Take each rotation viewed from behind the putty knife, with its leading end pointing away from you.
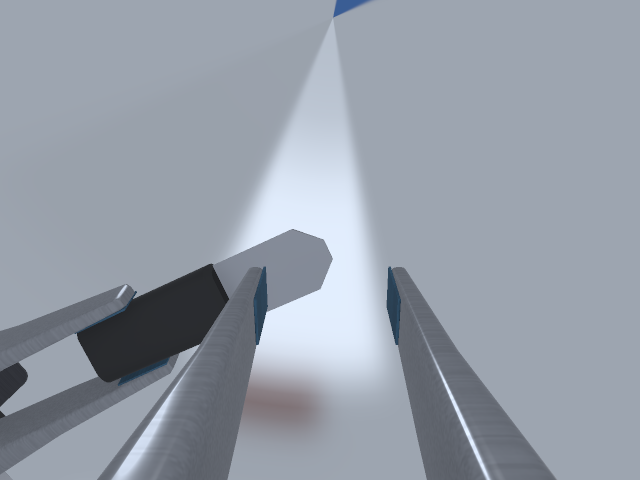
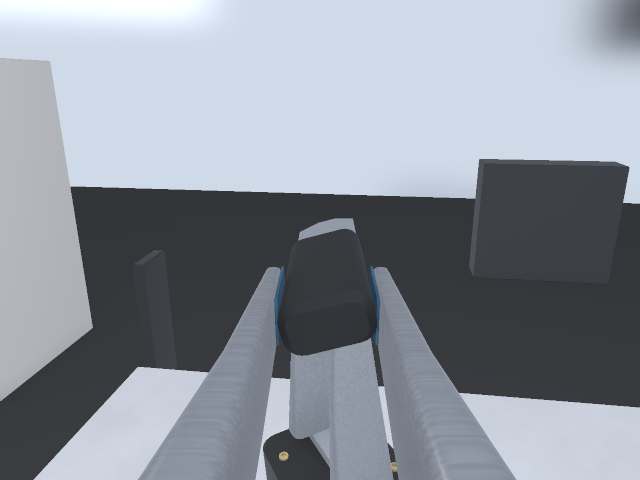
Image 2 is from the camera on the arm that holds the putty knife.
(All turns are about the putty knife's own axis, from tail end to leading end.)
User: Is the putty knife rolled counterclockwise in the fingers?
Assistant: yes
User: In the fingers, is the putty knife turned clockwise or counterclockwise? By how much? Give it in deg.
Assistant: counterclockwise, 15.0°
